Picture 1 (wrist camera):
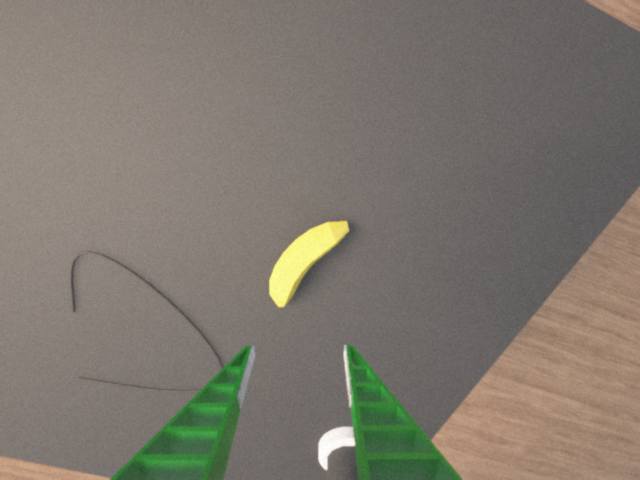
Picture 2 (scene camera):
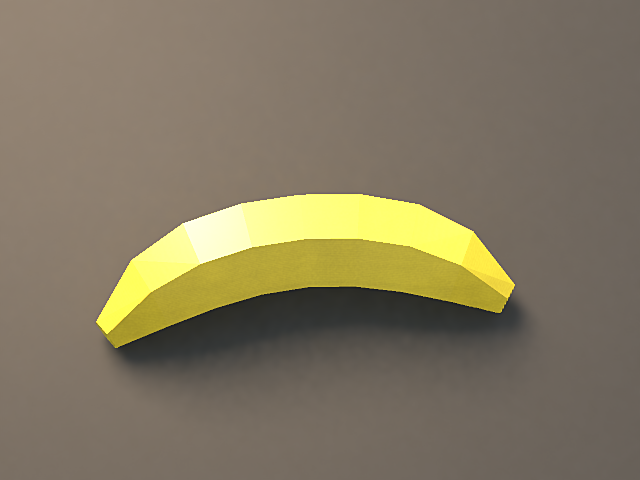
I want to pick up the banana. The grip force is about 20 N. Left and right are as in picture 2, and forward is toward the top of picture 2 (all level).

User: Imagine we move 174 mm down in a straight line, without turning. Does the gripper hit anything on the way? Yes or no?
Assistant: Yes
